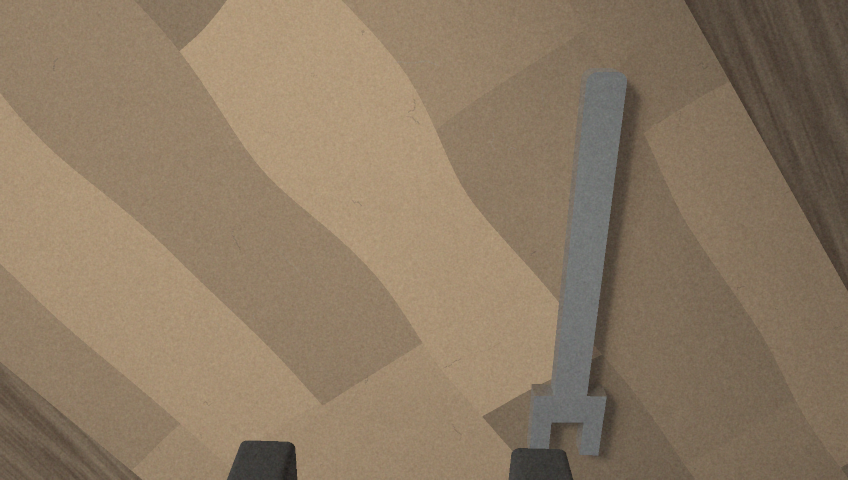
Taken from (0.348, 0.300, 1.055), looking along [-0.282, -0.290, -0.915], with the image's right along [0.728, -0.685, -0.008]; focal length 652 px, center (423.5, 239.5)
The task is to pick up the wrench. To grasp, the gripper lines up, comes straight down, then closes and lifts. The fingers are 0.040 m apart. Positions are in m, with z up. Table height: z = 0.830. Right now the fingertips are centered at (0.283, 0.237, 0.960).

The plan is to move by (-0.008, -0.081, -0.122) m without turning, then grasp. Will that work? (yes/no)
no

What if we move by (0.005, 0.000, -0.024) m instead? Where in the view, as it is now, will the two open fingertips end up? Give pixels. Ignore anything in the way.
(332, 376) and (513, 382)

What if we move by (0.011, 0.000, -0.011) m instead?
(343, 398) and (542, 404)

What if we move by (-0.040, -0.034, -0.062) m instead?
(329, 454) and (458, 457)

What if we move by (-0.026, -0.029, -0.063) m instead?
(348, 417) and (480, 421)

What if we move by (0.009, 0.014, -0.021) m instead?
(294, 335) and (486, 340)

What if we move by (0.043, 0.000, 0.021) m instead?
(472, 414) and (754, 422)

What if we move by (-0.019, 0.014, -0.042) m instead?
(234, 355) and (394, 359)
